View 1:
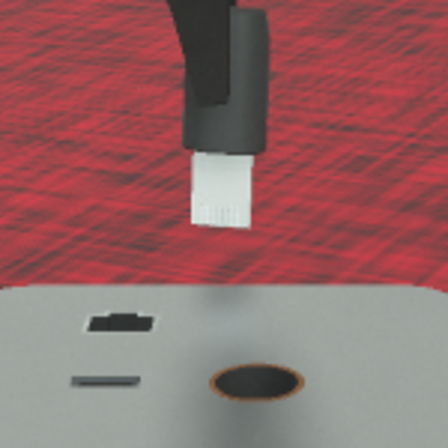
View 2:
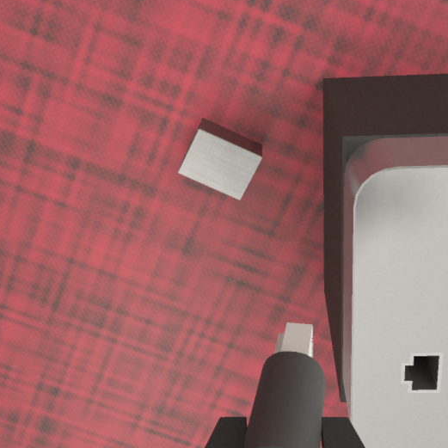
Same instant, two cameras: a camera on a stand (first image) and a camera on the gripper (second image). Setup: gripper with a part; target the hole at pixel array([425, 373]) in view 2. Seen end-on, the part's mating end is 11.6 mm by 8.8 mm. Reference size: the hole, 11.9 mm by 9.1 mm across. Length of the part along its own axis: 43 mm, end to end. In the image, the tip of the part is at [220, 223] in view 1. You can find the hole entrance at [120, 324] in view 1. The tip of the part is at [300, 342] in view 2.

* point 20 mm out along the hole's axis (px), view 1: [114, 221]
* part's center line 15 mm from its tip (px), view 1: [223, 148]
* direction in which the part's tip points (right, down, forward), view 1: [-0.04, 1.00, -0.01]
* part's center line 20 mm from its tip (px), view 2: [291, 395]
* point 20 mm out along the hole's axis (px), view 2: [445, 432]
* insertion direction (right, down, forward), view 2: [0.05, -0.34, 0.94]
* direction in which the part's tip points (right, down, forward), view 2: [0.20, -0.26, 0.94]
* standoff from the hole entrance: 7.3 mm
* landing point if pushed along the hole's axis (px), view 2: [298, 324]
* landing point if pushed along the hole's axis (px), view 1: [222, 258]
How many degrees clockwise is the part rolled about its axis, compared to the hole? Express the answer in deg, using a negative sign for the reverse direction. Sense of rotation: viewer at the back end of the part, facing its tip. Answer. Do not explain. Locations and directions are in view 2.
0
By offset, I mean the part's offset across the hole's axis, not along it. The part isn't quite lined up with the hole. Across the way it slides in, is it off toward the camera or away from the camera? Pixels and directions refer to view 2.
toward
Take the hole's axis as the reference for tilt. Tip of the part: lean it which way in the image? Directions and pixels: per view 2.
Left
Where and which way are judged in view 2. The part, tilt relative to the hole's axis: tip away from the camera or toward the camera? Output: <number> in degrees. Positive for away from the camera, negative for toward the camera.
7
